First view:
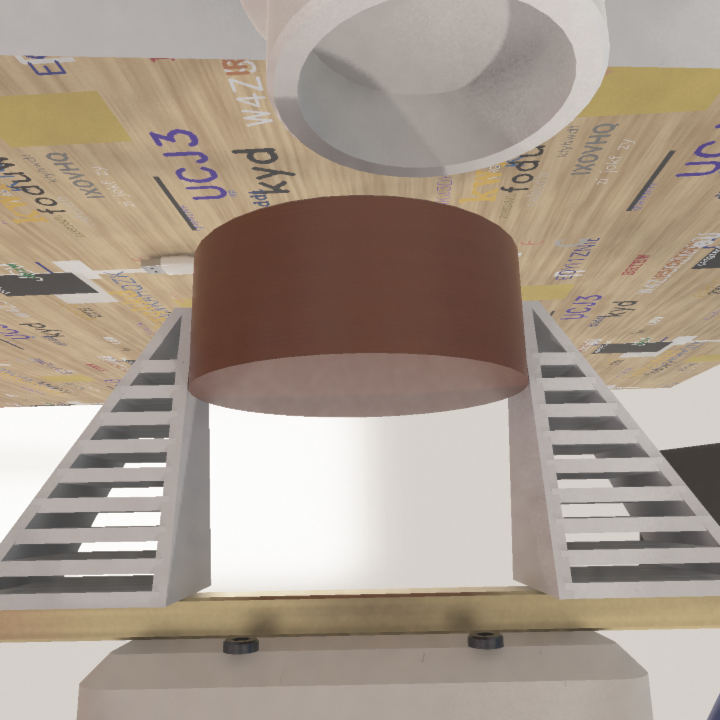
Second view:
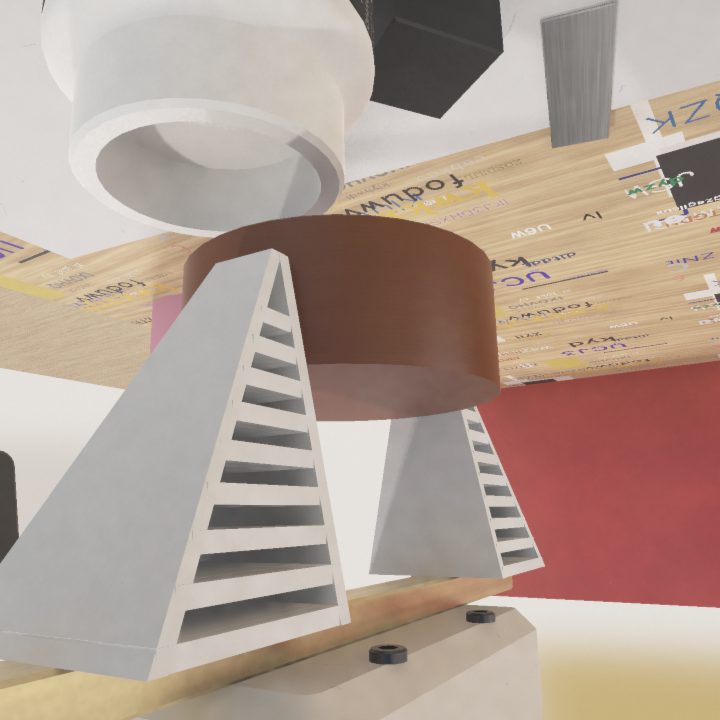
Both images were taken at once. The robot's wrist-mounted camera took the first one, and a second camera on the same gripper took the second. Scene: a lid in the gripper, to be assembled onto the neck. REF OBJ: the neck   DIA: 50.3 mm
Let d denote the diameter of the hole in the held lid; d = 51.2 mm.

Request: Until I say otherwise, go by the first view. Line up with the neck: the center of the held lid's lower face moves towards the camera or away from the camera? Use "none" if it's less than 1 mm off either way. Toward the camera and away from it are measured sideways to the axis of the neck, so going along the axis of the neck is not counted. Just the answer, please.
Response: towards

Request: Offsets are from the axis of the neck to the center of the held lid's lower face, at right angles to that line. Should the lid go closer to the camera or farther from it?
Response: Closer

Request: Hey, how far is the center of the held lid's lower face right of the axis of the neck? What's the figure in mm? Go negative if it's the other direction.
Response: -13

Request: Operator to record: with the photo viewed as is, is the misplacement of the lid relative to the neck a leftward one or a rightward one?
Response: Leftward
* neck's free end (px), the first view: [433, 96]
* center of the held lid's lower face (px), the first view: [356, 269]
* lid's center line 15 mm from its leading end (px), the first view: [357, 353]
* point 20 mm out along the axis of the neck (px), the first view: [439, 218]
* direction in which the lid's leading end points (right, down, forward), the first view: [-0.02, -0.97, 0.23]
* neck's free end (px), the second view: [212, 185]
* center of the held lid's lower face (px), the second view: [338, 281]
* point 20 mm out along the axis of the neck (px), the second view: [208, 285]
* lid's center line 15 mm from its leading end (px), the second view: [339, 361]
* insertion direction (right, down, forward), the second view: [-0.02, -0.97, 0.23]
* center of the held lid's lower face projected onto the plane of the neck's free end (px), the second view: [337, 183]
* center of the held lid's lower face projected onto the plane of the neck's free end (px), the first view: [354, 168]
